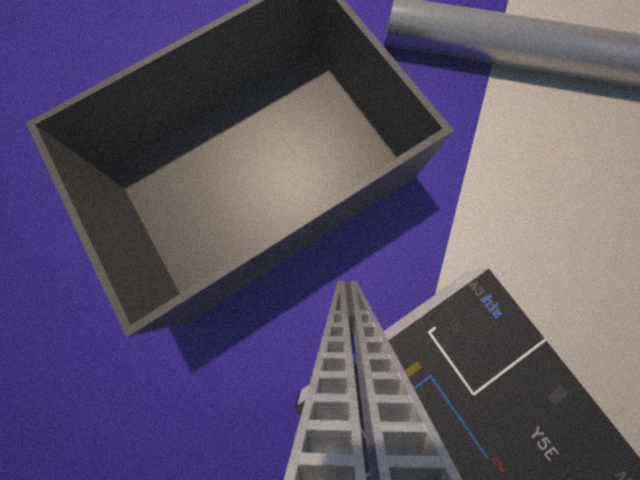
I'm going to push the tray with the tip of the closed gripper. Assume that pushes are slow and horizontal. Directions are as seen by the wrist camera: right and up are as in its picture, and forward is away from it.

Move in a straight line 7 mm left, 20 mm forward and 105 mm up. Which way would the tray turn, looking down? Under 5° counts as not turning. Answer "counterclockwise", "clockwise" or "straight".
counterclockwise
